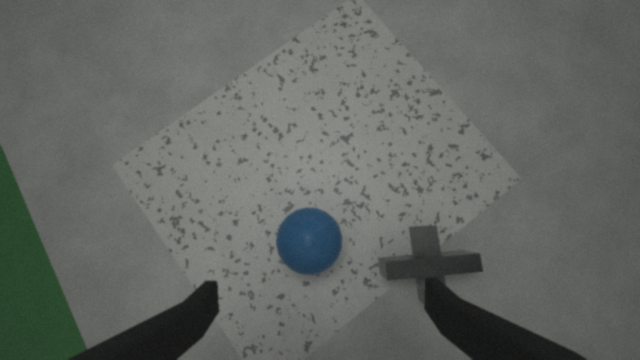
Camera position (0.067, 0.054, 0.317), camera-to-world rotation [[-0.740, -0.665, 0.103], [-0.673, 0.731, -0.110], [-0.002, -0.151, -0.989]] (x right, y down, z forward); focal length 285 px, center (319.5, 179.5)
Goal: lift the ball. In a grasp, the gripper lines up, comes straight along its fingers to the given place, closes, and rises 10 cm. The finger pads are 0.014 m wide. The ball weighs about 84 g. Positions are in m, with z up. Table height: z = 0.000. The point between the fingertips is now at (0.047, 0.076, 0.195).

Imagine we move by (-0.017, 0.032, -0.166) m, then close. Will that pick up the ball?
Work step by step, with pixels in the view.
Open fingertips: (268, 290) and (355, 289)
Their height above the table: 0.029 m
Way in: clear.
Between the pads: nothing. They close 0.008 m to the side of it.
Answer: No.

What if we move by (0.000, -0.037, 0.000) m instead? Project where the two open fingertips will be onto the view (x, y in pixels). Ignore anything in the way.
(281, 228) and (480, 226)

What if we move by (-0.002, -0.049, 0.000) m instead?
(303, 211) and (501, 208)

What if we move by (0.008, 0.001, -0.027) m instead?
(223, 273) and (390, 271)

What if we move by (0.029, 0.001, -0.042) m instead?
(207, 243) and (356, 241)

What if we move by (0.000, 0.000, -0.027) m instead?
(237, 283) and (405, 281)

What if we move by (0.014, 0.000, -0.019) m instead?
(211, 265) and (387, 263)

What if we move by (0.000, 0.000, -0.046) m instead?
(247, 276) and (395, 274)
